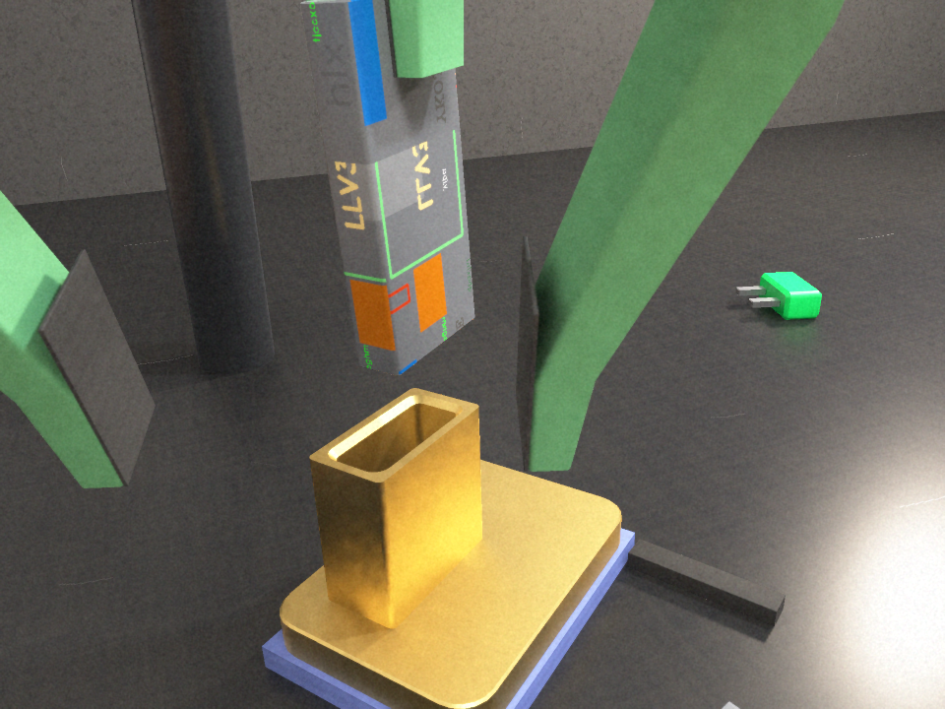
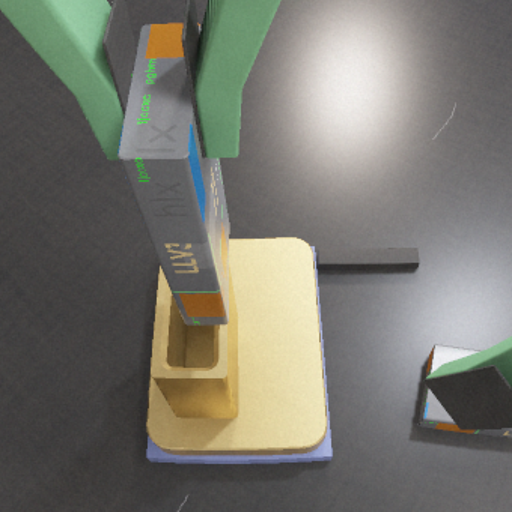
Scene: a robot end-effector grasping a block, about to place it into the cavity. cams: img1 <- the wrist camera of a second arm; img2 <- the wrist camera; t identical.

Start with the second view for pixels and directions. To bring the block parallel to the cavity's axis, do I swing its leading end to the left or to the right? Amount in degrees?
Left, 1°

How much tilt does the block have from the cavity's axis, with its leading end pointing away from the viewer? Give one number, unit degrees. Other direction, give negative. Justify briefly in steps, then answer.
Leading end at (207, 270)
50 mm back along its center line: (185, 183)
If it were straight, that would be at (186, 169)
The difference has a component of 13.0 px toward the viewer
At about 3.06 px/mm, that's 13.0 / 3.06 = 4.2 mm
Its top leans asin(4.2 / 50) = 5° that way, so its leading end points away from the viewer
So: +5

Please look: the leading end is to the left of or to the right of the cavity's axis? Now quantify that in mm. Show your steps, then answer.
Leading end at (207, 270), cavity at (191, 314)
Gap along the axis ≈ 30.3 mm
Pushed straight in, it lands at (217, 312)
Its miss has a component of 25.6 px to the right
Scale that way ≈ 2.8 px/mm
Offset = 25.6 / 2.8 = 9.1 mm
So: Right, 9.1 mm
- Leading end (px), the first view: (419, 340)
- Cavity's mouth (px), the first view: (398, 430)
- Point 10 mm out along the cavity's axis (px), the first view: (396, 399)
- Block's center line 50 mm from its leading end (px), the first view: (398, 156)
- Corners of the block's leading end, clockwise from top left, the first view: (357, 366), (438, 309), (476, 317), (398, 377)
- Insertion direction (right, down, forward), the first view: [0.03, 0.91, 0.41]
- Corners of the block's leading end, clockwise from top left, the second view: (189, 220), (229, 220), (228, 325), (184, 325)
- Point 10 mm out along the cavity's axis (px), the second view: (187, 301)
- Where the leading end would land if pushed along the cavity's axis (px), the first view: (425, 437)

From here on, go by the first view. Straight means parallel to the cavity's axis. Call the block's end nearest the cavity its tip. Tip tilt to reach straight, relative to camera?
4° toward the camera.

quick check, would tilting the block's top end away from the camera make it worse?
no

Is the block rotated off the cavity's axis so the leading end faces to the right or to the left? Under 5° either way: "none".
none

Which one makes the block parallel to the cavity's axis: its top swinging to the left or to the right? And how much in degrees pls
Right, 3°
